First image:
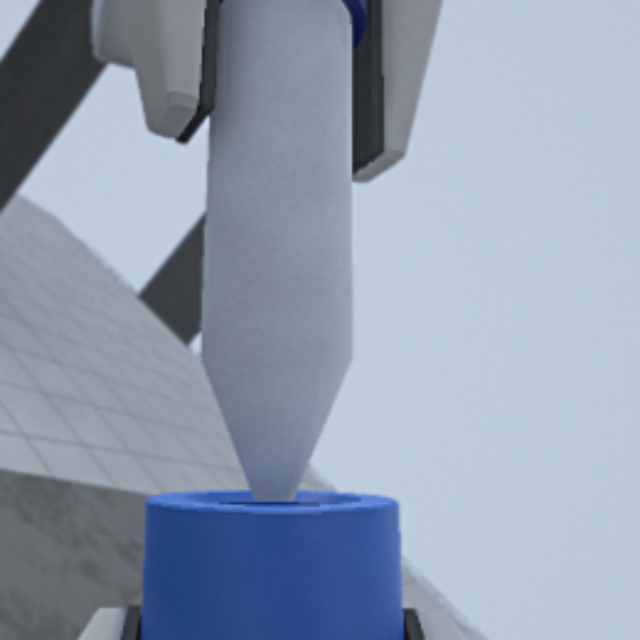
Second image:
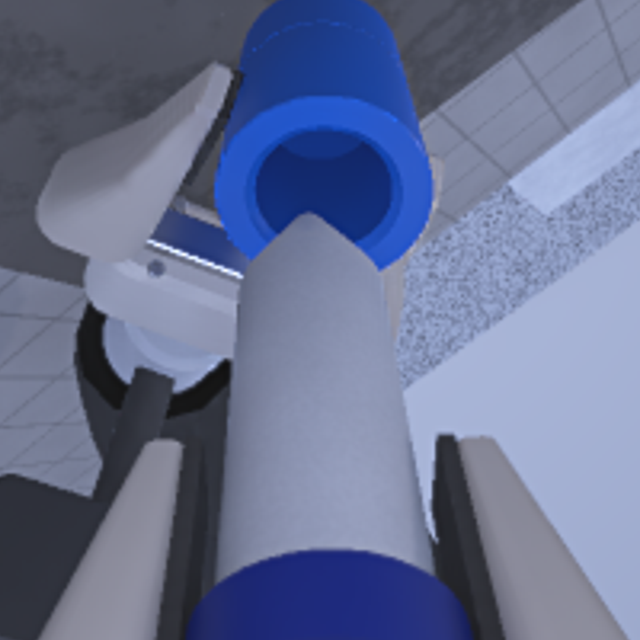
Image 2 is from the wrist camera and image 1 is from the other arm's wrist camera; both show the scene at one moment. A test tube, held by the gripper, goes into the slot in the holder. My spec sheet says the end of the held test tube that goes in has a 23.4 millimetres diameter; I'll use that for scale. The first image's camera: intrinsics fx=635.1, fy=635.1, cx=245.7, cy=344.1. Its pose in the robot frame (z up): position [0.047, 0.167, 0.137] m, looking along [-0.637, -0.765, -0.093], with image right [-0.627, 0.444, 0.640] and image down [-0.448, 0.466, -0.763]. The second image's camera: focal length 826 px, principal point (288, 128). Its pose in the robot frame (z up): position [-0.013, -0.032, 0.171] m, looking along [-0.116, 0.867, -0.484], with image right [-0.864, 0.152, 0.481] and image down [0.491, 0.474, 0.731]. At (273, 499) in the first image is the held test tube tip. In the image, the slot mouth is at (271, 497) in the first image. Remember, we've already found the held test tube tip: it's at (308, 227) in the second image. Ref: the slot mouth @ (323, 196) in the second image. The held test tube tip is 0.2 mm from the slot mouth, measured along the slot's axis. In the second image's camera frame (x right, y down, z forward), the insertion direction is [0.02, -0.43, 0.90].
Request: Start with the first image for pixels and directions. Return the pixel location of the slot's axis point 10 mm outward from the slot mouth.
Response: (271, 433)
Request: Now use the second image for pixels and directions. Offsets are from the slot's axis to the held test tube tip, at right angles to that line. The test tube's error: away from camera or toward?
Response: Away from the camera.
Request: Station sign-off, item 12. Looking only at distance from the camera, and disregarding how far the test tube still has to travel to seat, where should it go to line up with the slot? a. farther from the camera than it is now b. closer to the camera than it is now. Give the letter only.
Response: b
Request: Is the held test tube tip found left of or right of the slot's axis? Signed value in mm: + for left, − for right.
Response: 2.9
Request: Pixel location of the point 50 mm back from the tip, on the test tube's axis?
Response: (318, 434)
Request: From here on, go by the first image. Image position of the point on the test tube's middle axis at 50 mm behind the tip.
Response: (278, 182)
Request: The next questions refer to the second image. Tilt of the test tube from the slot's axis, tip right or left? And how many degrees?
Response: Left, 1 deg
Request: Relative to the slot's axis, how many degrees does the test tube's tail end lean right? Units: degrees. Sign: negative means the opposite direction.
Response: 1
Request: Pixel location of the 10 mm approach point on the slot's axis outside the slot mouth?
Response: (324, 226)
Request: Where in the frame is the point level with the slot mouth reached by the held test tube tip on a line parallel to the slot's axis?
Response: (308, 226)
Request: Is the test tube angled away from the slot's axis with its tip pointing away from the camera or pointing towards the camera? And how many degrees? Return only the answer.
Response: Away, 1 deg
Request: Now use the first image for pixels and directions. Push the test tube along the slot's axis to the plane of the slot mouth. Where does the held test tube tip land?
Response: (273, 501)
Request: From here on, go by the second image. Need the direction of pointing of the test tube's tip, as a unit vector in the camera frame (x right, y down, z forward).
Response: [0.00, -0.42, 0.91]
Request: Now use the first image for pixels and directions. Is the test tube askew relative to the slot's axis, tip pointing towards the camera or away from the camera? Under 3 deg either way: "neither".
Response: neither
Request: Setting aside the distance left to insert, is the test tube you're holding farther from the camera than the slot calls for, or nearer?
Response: Nearer
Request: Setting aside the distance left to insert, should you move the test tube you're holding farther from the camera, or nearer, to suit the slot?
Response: Farther
